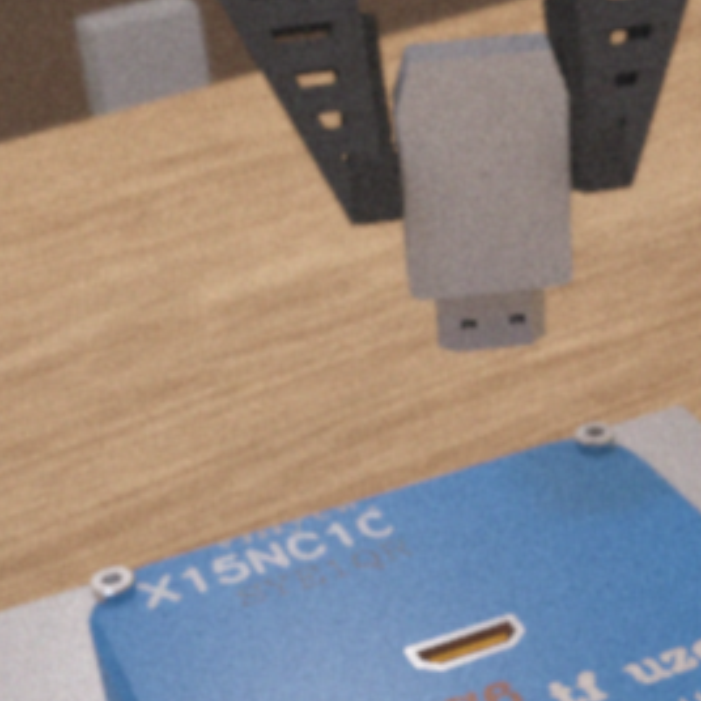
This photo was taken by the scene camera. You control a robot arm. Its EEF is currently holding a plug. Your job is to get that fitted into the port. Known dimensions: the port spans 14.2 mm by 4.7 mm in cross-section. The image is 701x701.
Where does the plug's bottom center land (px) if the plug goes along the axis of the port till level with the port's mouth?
[512, 582]
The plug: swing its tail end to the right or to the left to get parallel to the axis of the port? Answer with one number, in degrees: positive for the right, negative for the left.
-1
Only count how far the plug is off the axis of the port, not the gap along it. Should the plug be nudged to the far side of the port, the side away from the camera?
No
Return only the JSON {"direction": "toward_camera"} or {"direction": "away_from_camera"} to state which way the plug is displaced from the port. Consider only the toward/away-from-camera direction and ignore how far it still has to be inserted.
{"direction": "away_from_camera"}
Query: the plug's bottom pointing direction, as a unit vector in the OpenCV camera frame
[0.06, 0.82, 0.57]
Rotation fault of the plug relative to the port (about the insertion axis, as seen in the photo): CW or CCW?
CW
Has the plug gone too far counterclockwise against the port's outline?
No
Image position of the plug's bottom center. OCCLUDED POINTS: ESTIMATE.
[492, 340]
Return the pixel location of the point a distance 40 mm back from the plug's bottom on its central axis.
[477, 50]
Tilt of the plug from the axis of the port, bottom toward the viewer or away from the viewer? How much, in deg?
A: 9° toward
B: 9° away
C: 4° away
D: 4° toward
C
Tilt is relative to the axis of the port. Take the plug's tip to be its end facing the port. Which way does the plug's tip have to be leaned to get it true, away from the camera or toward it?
Toward
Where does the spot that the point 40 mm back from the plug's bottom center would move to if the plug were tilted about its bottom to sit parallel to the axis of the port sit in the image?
[467, 43]
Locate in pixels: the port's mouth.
[468, 644]
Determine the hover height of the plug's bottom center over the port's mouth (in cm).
3.84 cm
